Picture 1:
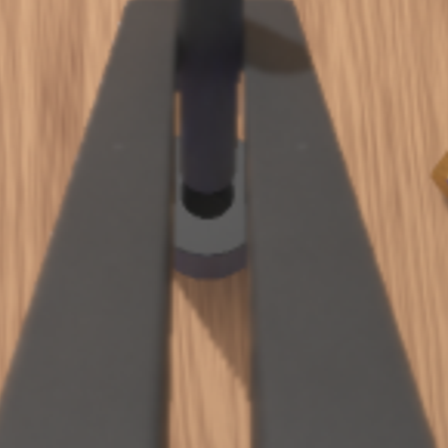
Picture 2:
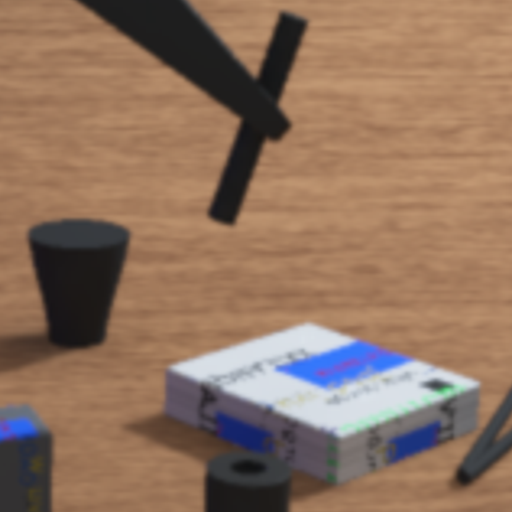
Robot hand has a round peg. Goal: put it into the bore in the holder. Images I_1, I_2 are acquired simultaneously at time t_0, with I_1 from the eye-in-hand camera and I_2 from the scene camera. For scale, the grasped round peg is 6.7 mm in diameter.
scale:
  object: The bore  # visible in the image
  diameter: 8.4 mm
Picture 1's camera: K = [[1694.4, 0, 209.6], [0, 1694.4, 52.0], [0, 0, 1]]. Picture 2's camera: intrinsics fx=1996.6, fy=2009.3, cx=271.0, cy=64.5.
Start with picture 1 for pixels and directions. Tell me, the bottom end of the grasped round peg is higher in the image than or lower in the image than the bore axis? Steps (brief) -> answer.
Tip at (207, 167), bore at (207, 192)
Gap along the axis ≈ 58.1 mm
Pushed straight in, it lands at (208, 247)
Its miss has a component of 54.7 px toward the bottom of the picture
Scale that way ≈ 6.55 px/mm
Offset = 54.7 / 6.55 = 8.4 mm
So: Lower

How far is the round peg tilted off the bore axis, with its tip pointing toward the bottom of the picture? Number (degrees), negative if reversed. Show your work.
Tip at (207, 167)
30 mm back along its center line: (210, 23)
If it were straight, that would be at (207, 106)
The difference has a component of 86.7 px toward the top of the picture
At about 9.51 px/mm, that's 86.7 / 9.51 = 9.1 mm
Its back end leans asin(9.1 / 30) = 18° that way, so its tip points toward the bottom of the picture
So: +18
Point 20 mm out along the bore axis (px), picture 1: (207, 165)
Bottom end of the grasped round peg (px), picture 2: (220, 219)
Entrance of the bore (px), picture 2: (248, 467)
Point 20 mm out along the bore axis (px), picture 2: (251, 383)
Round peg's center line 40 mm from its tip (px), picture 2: (282, 50)
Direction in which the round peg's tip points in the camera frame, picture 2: [-0.34, 0.93, 0.15]
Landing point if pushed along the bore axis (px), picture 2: (212, 468)

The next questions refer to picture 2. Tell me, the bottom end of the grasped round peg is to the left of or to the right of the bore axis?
Left
